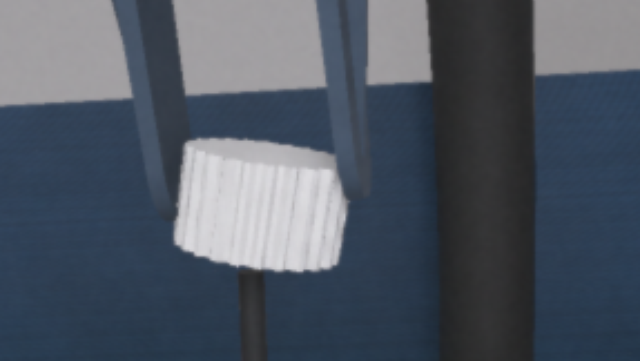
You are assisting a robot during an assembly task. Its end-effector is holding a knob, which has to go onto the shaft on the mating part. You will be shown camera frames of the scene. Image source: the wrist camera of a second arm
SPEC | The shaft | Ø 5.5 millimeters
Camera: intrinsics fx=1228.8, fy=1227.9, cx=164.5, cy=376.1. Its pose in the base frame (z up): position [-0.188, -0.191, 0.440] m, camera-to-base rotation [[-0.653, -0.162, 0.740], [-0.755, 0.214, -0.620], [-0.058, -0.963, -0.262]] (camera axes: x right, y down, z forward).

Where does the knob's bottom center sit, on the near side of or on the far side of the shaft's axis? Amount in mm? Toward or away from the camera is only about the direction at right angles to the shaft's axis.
Unclear from this view: somewhere between 5.0 mm to the near side and 6.0 mm to the far side. A closer look or another angle would help.
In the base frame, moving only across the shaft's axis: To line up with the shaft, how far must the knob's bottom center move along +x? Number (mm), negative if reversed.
0.5
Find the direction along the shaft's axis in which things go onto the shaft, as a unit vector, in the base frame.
[0.00, 0.00, -1.00]
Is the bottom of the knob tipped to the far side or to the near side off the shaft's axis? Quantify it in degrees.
Far side, 3°
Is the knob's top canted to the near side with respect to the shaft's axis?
Yes
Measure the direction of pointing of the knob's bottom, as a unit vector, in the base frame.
[0.16, 0.09, -0.98]
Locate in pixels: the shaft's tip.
(250, 271)
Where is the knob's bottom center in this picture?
(255, 249)
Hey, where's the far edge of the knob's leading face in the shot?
(255, 234)
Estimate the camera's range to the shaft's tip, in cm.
25.2 cm
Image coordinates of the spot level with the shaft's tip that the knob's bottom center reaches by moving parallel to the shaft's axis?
(256, 270)
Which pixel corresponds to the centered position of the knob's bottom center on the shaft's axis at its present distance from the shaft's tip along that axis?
(250, 250)
